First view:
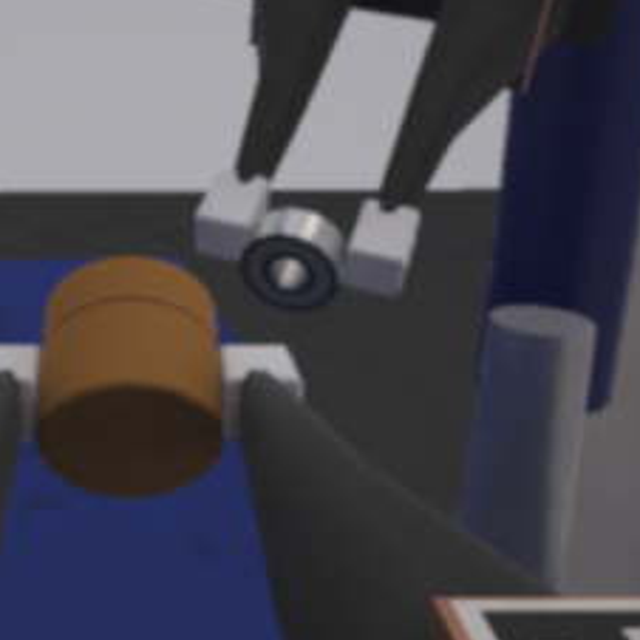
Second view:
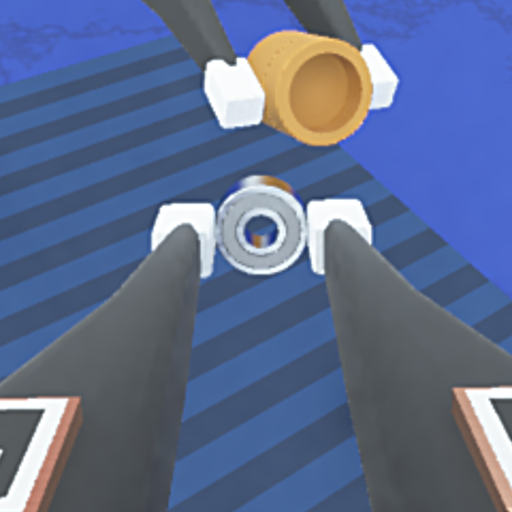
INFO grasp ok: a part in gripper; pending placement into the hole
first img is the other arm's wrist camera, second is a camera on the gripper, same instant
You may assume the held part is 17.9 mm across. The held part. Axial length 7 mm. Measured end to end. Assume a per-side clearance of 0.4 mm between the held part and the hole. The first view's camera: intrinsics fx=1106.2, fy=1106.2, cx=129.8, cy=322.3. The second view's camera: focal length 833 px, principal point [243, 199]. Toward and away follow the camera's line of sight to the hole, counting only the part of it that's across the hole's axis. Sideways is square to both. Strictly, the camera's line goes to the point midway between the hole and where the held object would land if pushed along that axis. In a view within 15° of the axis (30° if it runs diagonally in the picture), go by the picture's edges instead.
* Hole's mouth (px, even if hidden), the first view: [130, 317]
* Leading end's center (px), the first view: [288, 273]
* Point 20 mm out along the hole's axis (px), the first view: [130, 228]
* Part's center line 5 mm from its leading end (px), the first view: [295, 255]
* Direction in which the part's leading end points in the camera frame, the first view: [-0.35, 0.68, -0.65]
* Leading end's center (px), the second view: [260, 219]
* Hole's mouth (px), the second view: [326, 93]
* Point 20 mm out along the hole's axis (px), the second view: [366, 107]
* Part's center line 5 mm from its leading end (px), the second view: [261, 227]
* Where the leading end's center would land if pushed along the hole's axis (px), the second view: [216, 184]
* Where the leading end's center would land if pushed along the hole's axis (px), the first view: [306, 395]
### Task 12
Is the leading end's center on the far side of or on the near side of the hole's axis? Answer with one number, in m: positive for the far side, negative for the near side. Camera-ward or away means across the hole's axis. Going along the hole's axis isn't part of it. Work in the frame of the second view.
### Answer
-0.0138
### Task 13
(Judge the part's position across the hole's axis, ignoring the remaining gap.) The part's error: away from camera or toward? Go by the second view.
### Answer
Toward the camera.
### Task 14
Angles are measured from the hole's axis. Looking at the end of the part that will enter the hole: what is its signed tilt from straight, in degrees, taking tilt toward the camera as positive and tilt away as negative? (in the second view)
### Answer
-18°
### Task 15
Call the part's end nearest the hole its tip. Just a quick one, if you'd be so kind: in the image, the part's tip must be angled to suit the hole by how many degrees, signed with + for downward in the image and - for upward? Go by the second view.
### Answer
+11°
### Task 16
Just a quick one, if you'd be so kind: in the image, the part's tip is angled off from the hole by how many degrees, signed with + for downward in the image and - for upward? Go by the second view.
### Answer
-11°
